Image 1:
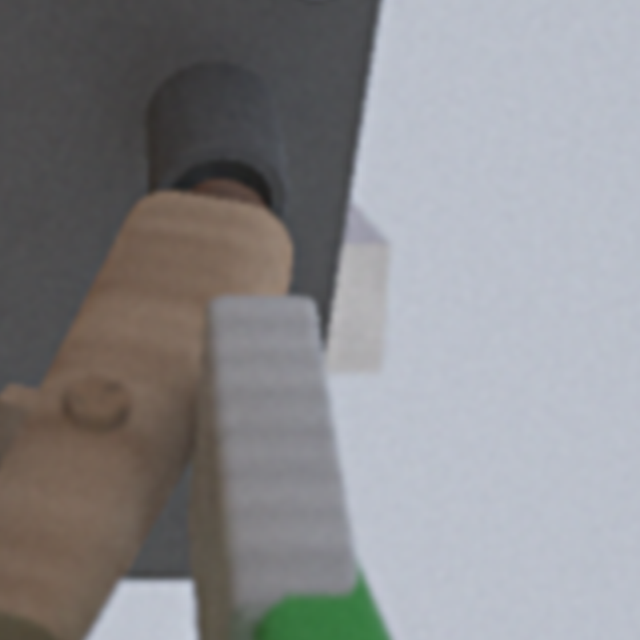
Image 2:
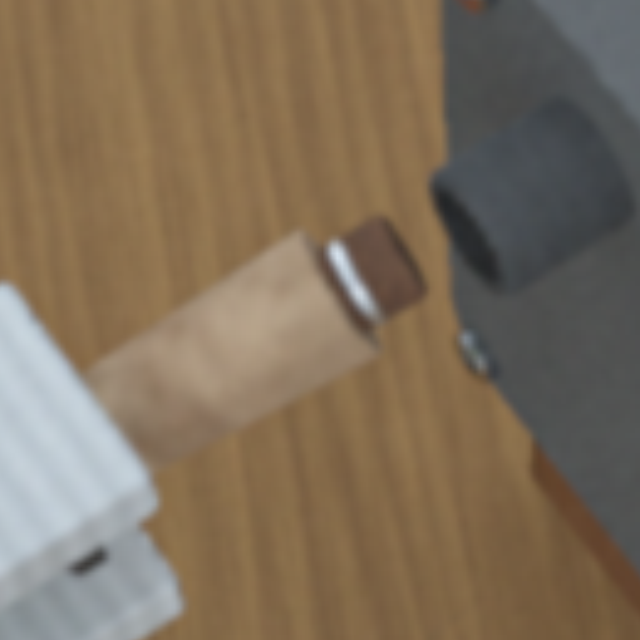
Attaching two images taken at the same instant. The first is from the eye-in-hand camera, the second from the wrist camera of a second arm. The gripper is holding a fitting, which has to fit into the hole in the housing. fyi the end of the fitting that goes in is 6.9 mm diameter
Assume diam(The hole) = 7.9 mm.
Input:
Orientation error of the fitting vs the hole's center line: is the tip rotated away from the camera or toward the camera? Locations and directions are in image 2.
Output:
Toward
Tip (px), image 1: (224, 222)
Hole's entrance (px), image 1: (219, 202)
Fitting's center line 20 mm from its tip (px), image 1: (149, 361)
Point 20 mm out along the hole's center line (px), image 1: (239, 383)
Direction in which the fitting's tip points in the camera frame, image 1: [0.31, -0.57, 0.76]
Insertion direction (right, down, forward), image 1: [0.00, -0.73, 0.69]
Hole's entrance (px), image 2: (467, 237)
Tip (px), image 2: (405, 254)
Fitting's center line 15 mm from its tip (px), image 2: (228, 358)
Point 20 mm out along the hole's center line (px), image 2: (236, 382)
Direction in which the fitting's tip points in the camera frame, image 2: [0.86, -0.50, -0.10]
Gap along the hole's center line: 4.4 mm
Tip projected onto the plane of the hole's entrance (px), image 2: (455, 222)
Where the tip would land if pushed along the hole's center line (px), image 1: (220, 186)
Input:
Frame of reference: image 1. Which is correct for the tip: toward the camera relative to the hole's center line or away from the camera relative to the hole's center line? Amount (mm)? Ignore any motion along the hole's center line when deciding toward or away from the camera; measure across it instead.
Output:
Toward, 1.5 mm
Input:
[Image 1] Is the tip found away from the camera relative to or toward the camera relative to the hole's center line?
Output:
Toward
